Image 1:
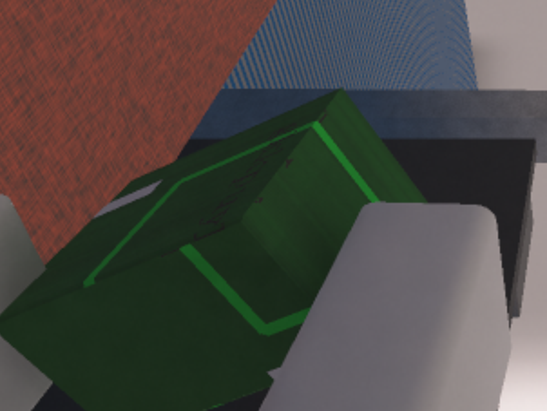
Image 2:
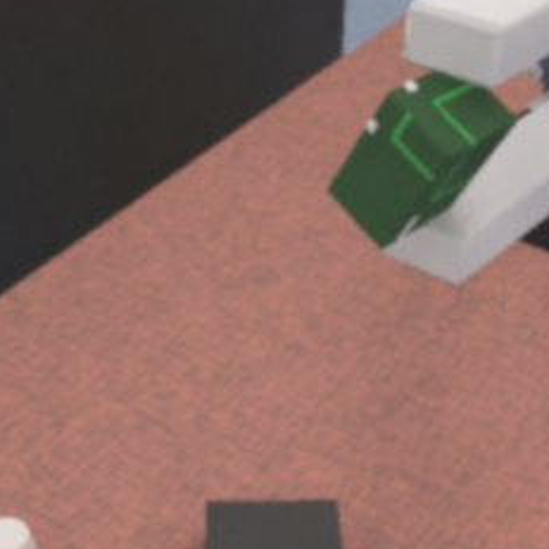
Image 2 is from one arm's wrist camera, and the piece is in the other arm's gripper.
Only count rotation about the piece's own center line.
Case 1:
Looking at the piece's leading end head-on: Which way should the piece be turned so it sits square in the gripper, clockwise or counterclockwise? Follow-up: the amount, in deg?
26.4° counterclockwise
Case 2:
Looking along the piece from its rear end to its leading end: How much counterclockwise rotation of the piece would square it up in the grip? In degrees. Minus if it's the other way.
-26.4
